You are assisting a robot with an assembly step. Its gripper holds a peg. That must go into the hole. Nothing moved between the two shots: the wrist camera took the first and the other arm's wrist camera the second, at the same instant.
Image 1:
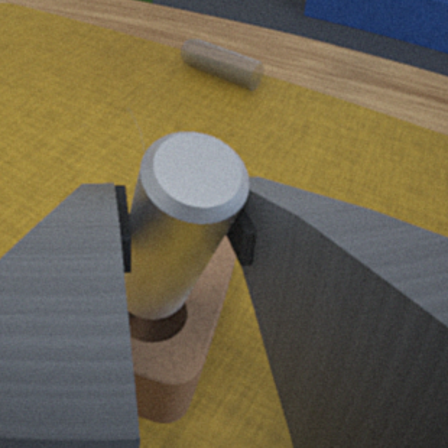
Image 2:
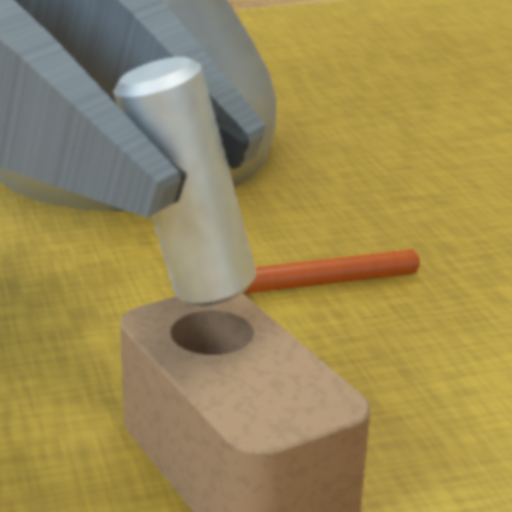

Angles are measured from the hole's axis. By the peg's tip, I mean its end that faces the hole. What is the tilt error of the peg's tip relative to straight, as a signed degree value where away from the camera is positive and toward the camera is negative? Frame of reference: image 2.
-4°
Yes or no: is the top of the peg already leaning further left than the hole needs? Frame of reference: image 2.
yes
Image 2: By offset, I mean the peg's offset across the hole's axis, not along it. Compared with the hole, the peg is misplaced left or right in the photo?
Right
